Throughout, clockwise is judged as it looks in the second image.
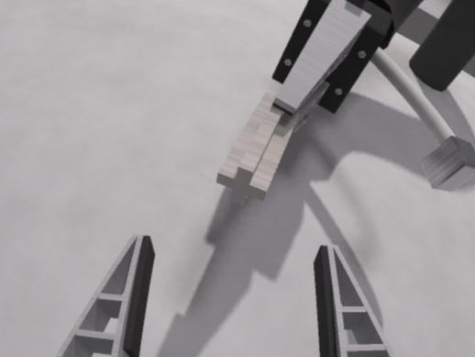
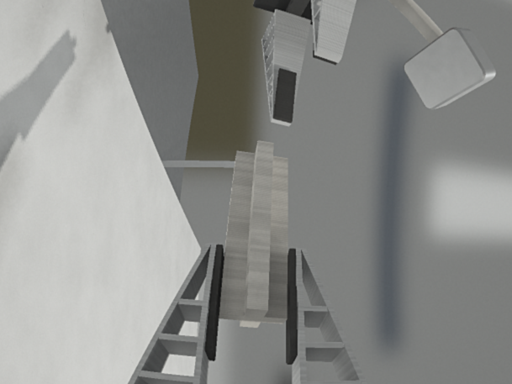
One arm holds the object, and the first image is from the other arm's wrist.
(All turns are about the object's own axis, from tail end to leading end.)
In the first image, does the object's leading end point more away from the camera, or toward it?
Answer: toward

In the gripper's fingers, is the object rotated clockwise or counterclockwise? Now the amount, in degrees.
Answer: clockwise, 7°

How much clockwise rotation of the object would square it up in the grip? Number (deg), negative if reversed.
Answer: -7
